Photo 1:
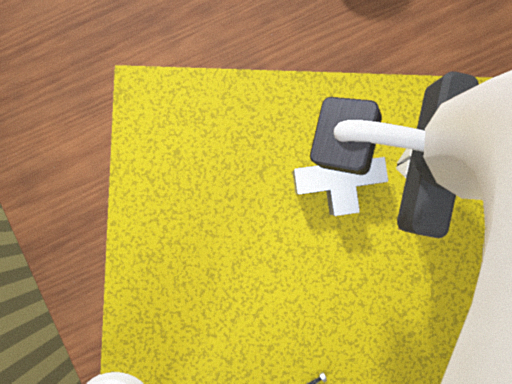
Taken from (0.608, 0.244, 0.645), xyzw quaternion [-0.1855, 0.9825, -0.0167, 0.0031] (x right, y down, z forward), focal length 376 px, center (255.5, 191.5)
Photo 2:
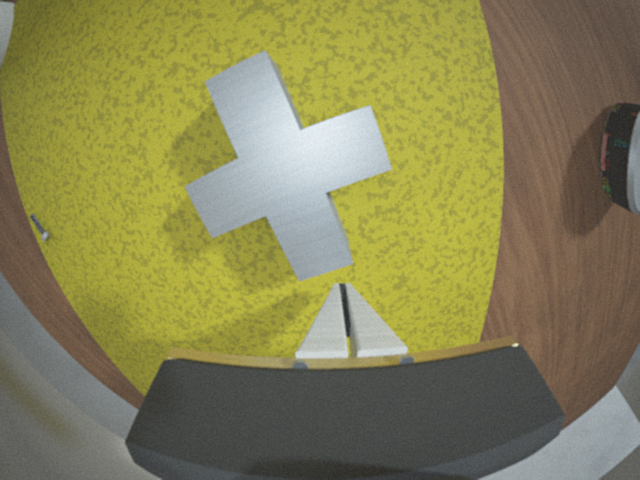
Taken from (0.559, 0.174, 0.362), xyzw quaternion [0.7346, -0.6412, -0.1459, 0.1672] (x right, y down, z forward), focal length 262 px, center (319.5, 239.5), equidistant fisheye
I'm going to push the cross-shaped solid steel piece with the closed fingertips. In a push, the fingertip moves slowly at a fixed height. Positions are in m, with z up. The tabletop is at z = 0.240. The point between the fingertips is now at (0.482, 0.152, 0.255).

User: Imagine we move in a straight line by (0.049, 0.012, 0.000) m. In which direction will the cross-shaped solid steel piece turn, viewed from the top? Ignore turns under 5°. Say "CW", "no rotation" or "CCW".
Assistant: CCW
